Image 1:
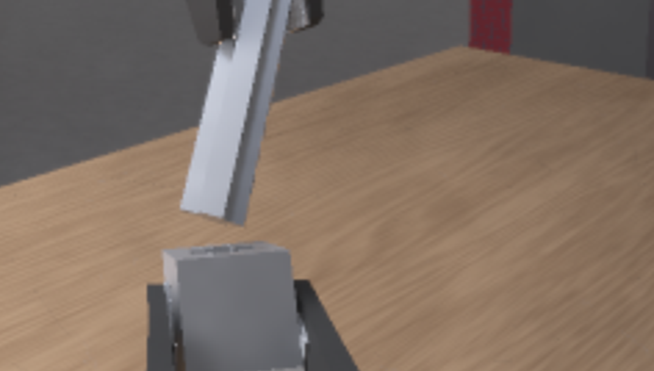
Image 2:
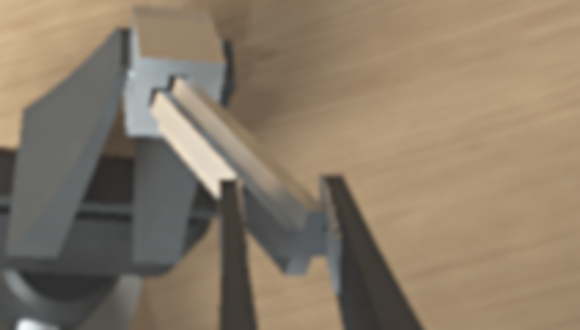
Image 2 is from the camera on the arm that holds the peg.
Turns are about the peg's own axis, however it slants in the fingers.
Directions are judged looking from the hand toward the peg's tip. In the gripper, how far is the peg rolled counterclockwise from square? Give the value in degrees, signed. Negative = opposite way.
-25
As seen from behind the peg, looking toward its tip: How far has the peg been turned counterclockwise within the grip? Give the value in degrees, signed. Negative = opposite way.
-25
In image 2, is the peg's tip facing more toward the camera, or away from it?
Away
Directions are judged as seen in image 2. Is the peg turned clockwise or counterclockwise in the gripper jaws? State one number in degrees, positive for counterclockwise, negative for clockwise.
-25
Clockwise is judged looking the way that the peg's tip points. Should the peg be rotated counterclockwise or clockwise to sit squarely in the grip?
Counterclockwise
